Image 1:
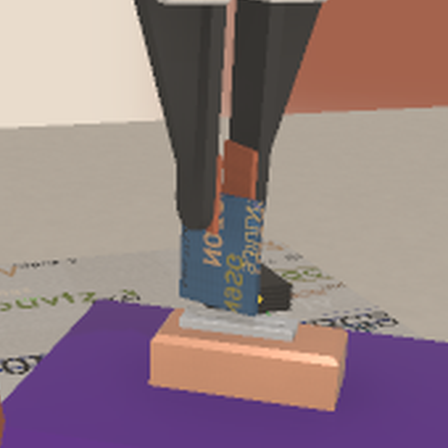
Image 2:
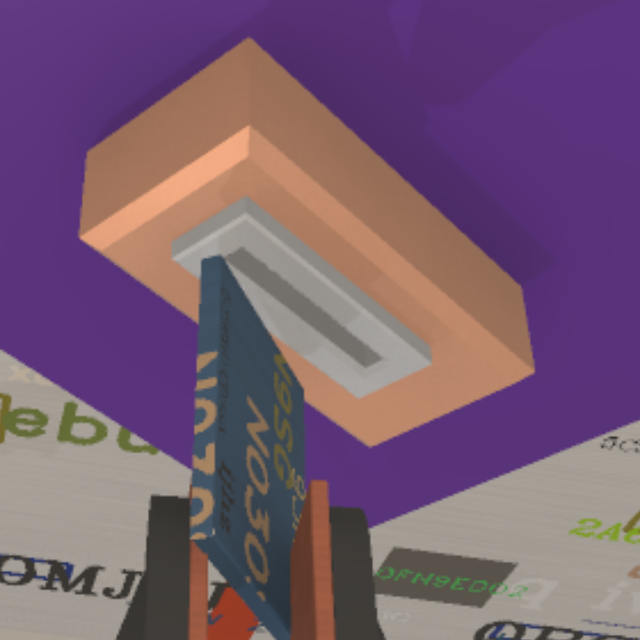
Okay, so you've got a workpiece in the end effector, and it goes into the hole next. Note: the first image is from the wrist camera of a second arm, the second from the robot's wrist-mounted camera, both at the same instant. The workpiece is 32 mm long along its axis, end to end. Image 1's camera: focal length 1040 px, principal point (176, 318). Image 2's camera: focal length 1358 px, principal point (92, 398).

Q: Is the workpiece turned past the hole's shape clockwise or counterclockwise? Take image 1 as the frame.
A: clockwise

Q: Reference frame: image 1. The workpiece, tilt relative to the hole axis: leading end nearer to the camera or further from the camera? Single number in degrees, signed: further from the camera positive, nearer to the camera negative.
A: 1

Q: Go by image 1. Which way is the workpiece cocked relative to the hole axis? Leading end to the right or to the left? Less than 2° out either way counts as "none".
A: none

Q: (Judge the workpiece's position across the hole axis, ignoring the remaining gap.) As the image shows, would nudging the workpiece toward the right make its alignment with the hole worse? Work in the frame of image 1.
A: No

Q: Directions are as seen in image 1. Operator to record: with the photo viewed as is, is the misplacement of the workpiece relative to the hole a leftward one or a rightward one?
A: Leftward

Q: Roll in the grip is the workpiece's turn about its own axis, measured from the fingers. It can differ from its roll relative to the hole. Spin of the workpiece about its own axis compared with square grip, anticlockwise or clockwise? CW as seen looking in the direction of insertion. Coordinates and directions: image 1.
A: Anticlockwise

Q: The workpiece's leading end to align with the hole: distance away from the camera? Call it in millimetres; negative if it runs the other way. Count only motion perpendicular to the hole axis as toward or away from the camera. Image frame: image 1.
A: 1
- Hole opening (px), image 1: (239, 318)
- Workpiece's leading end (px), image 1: (217, 306)
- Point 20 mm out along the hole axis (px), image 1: (243, 250)
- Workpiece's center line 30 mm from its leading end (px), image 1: (222, 201)
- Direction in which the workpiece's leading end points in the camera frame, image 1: [-0.03, 0.92, 0.39]
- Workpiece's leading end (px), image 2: (255, 326)
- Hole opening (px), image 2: (306, 315)
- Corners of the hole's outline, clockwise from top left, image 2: (223, 263), (241, 252), (384, 364), (365, 373)
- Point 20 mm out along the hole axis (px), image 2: (312, 470)
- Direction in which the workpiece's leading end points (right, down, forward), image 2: [0.08, -0.81, 0.58]
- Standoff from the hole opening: 4 mm
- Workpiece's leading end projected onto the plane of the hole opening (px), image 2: (255, 299)
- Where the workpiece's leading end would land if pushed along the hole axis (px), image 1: (217, 318)
